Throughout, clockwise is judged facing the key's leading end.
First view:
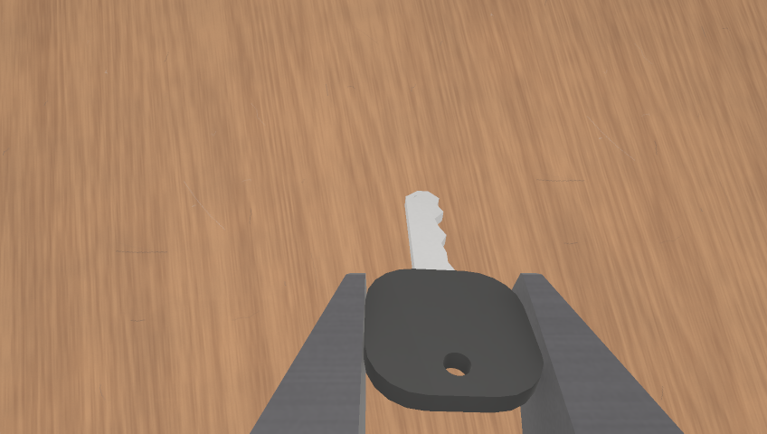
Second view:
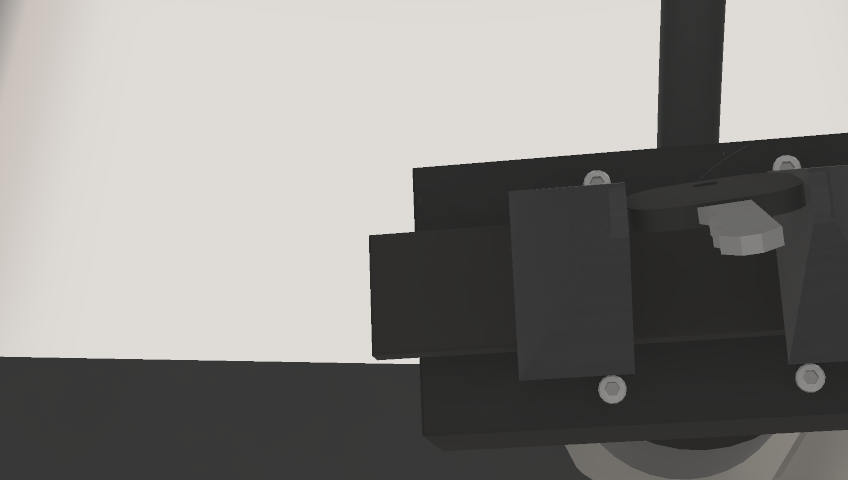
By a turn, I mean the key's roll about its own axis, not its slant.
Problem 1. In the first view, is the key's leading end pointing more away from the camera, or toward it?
Away
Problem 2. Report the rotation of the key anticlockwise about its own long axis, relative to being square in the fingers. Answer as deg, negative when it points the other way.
+4
